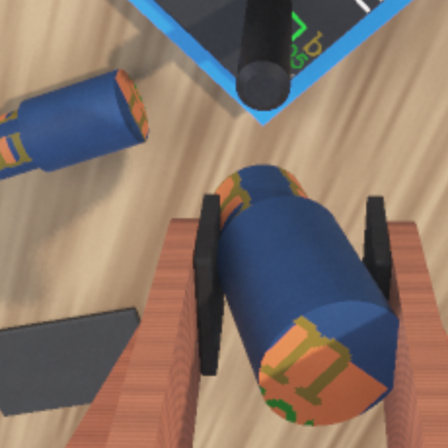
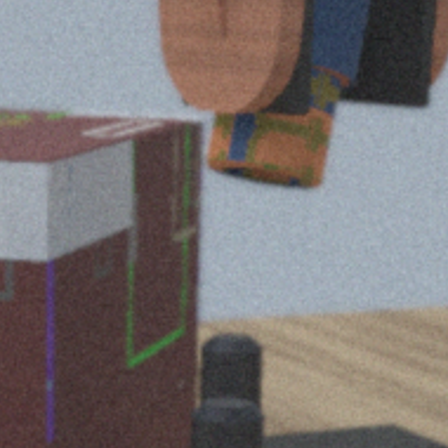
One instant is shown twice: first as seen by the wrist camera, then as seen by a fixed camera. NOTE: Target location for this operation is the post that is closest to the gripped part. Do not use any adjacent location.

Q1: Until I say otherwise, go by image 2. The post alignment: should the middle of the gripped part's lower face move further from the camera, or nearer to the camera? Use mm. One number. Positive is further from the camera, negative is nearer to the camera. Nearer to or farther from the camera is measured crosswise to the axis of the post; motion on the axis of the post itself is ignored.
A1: 3.1
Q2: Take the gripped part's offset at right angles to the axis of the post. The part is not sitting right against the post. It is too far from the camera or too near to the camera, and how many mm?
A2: Too near to the camera, by 3.1 mm.
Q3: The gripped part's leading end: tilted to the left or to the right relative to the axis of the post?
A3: Left
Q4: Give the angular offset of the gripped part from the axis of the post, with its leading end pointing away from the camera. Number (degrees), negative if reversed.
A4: -14
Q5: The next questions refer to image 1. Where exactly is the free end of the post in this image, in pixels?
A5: (262, 90)
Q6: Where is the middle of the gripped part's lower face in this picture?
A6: (256, 208)
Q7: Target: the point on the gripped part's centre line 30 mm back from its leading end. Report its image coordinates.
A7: (318, 331)
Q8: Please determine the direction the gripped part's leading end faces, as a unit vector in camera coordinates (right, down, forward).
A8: [-0.27, -0.51, 0.82]
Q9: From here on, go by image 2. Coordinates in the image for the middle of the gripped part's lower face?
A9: (263, 176)
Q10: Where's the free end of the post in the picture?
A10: (228, 402)
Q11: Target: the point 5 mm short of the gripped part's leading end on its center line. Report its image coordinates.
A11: (270, 135)
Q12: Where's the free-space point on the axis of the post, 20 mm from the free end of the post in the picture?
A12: (233, 244)
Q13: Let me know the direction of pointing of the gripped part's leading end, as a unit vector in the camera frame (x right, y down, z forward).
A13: [-0.18, 0.98, 0.06]
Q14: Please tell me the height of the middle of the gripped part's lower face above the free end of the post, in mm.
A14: 28.6 mm
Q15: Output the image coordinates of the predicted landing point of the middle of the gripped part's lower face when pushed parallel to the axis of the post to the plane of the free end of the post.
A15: (255, 408)
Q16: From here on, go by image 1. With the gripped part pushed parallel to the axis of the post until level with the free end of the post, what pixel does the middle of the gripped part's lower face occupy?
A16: (263, 115)
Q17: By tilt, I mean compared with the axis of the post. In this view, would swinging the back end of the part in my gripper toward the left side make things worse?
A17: No
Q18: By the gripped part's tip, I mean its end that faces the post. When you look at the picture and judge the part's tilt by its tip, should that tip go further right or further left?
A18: The tip should go further right.
